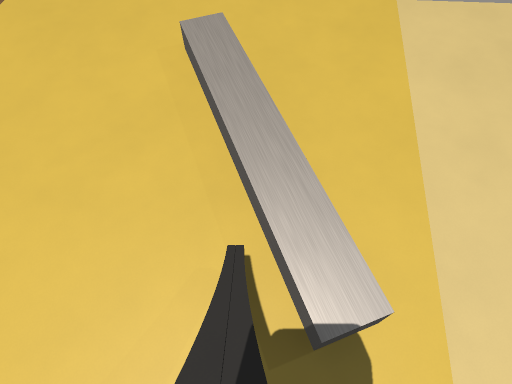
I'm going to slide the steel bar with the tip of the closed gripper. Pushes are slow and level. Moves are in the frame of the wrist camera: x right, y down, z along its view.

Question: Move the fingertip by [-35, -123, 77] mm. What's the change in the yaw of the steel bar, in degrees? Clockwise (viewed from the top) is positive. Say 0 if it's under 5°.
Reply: 0

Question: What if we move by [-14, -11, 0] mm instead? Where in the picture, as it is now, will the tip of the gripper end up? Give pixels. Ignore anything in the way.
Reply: [208, 231]

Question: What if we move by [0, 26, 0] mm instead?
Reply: [236, 302]

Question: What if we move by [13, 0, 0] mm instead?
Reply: [262, 252]

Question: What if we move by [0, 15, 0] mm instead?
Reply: [236, 280]

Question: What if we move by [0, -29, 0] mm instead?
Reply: [236, 196]
